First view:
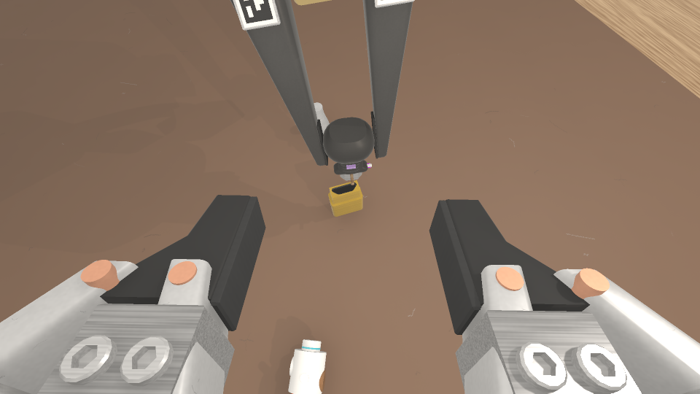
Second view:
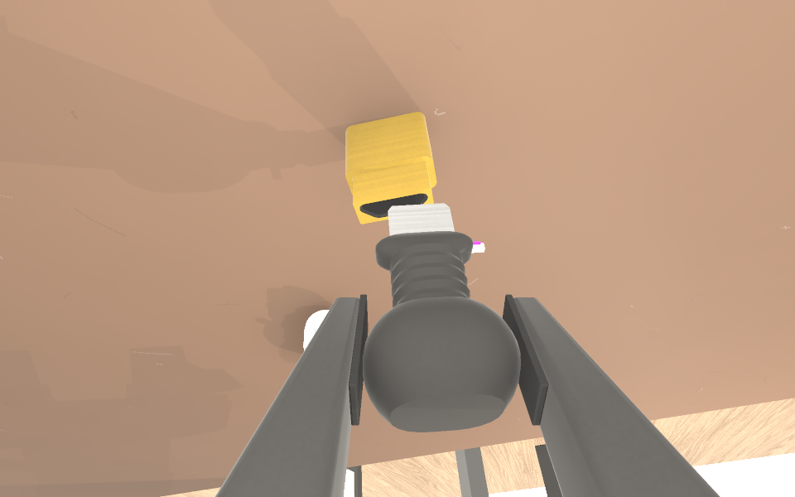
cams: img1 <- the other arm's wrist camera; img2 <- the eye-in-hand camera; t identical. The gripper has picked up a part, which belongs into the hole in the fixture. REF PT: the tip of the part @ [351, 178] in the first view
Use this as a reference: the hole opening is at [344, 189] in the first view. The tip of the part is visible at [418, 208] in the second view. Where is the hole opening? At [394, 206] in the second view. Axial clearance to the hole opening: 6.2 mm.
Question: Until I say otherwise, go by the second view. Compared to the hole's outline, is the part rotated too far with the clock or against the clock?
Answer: with
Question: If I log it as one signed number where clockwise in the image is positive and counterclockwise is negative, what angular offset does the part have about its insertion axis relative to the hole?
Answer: 10.5°
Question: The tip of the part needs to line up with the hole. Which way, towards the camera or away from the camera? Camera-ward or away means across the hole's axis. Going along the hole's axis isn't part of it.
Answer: Away
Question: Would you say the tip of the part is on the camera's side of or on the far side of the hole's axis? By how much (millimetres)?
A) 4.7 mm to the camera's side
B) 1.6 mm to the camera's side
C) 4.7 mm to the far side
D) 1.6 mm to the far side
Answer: A
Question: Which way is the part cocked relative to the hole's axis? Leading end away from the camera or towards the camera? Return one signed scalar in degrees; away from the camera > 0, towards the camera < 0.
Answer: 1.3
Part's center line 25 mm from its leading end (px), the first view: [350, 159]
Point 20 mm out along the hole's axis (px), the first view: [343, 176]
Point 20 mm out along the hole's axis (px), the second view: [399, 261]
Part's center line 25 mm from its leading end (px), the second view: [428, 283]
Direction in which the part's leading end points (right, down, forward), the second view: [-0.07, -0.76, 0.65]
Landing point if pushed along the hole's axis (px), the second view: [415, 192]
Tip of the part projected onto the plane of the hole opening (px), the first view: [351, 182]
